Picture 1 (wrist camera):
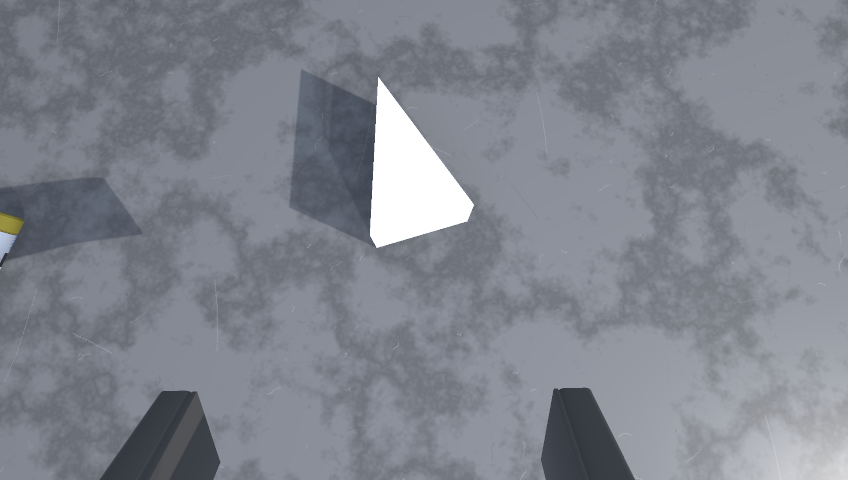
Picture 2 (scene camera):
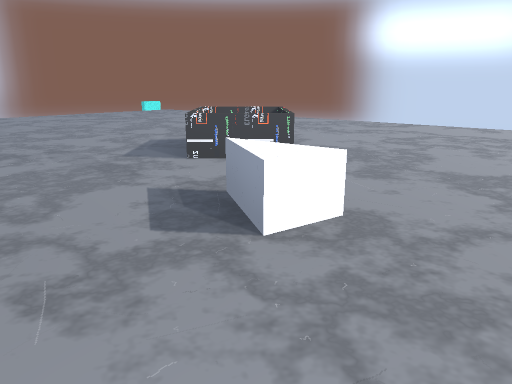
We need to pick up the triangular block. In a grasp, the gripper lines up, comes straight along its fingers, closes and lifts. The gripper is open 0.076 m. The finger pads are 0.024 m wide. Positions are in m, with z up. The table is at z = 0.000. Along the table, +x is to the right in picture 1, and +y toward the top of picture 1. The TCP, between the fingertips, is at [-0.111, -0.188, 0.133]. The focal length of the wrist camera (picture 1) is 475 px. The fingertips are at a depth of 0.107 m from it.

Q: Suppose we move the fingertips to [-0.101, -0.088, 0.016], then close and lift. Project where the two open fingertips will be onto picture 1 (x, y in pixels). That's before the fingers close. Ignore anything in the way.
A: [347, 173] and [496, 172]

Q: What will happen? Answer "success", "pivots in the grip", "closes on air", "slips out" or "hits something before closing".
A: success

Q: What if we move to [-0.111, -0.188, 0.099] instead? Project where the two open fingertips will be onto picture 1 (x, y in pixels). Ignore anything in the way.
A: [260, 404] and [516, 402]

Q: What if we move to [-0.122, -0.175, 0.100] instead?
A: [225, 360] and [479, 358]
